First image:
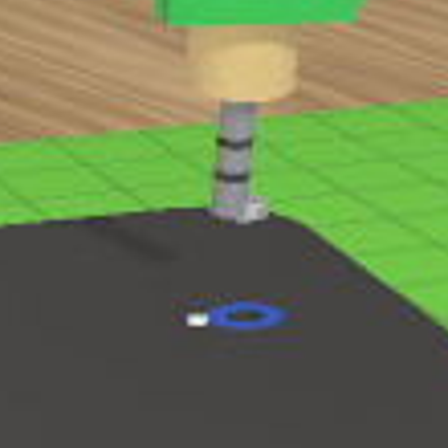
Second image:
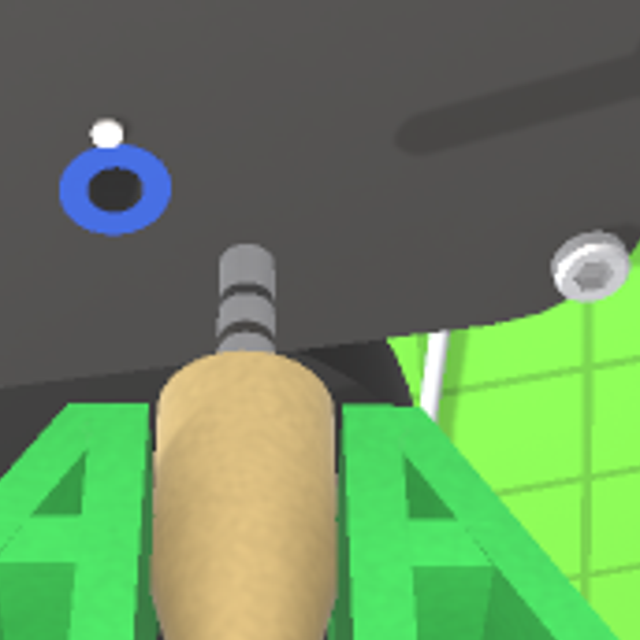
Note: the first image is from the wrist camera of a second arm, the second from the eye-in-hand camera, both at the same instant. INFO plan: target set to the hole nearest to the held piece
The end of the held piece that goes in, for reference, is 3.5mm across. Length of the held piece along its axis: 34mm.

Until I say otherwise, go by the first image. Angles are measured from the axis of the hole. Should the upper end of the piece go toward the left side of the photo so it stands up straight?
Yes
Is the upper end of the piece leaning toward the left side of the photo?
No
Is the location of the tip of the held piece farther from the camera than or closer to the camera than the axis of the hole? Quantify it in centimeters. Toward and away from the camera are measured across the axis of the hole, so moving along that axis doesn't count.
farther, 0.76 cm
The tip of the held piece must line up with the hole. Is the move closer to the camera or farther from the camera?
closer
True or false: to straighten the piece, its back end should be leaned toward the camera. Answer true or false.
false
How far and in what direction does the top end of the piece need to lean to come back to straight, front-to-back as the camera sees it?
7° away from the camera
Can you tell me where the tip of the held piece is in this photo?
(228, 215)
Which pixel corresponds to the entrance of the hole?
(244, 316)
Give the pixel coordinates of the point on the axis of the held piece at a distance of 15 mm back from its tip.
(240, 73)
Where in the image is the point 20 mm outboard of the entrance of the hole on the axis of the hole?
(250, 114)
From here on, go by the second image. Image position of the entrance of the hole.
(115, 189)
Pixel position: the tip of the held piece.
(247, 259)
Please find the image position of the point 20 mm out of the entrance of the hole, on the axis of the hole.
(140, 395)
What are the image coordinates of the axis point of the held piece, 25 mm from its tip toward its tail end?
(244, 554)
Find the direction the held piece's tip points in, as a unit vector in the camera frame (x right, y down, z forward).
[-0.01, -0.76, 0.65]
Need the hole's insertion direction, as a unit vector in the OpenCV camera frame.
[-0.14, -0.74, 0.66]
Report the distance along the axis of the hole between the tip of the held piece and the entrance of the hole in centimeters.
0.78 cm
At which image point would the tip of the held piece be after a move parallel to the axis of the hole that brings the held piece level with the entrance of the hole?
(233, 185)
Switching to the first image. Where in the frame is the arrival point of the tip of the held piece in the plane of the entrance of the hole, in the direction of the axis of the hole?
(226, 291)
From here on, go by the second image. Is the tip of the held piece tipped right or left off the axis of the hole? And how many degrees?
right, 7°
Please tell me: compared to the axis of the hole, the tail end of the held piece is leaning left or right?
left
